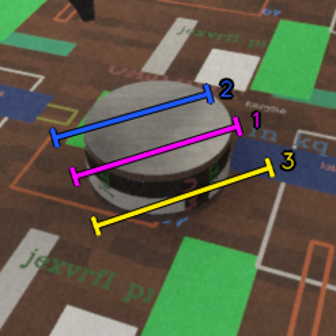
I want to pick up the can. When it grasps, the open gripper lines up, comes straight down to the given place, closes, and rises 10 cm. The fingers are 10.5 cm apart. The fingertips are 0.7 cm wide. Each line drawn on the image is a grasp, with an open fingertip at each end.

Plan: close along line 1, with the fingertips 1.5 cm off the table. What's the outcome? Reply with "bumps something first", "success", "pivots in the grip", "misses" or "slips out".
success
